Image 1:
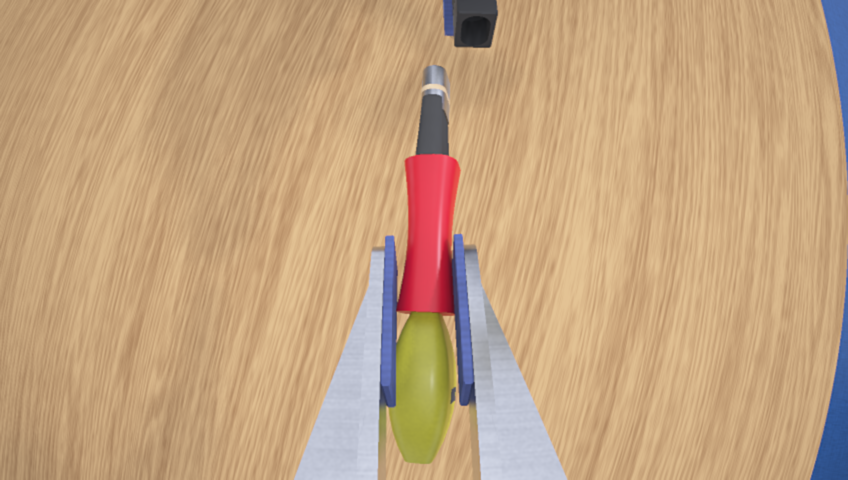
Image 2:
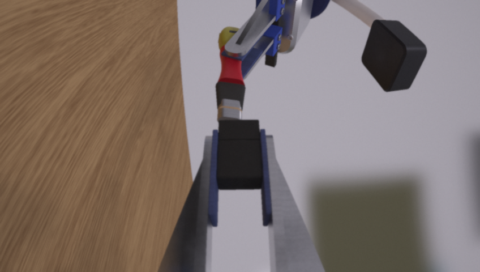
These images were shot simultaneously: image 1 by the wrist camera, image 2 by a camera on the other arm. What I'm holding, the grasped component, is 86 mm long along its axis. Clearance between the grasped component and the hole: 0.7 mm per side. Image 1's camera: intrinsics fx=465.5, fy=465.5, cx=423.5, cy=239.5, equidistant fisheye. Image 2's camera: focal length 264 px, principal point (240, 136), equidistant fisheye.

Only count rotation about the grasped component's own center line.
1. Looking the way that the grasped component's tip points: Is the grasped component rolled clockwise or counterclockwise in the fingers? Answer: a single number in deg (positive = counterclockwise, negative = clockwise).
11
